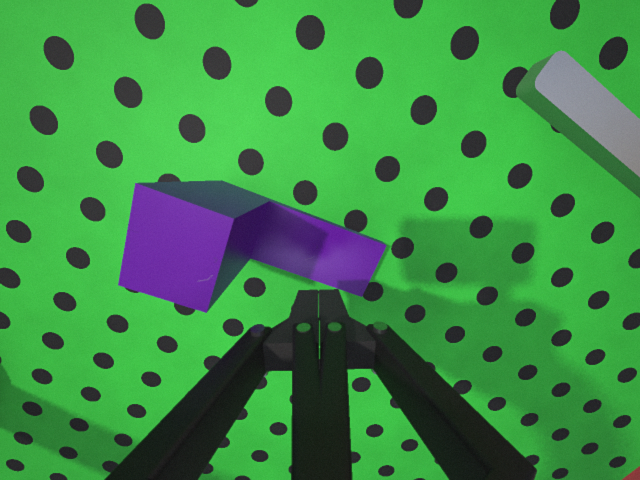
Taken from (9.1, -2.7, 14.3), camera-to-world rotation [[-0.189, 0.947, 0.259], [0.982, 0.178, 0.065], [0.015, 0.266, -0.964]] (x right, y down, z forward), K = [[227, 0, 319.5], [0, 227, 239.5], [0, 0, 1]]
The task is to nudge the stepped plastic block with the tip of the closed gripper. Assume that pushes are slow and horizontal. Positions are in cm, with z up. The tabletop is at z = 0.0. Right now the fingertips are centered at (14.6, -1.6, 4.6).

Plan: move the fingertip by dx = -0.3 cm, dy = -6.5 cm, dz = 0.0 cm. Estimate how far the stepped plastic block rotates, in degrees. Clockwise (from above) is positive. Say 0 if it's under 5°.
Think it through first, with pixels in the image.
The push goes from (318, 299) to (178, 271).
In the image, it goes mostly left.
The center of mass is at (246, 236). Projected to the push's height, it's at (232, 247).
The push's line passes below the center of mass.
Pushing left, below the center of mass, turns it clockwise.
Answer: 46

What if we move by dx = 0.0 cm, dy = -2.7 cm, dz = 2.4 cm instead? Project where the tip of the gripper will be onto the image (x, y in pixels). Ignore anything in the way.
(247, 321)

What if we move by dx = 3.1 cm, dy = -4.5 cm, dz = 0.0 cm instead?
(218, 339)
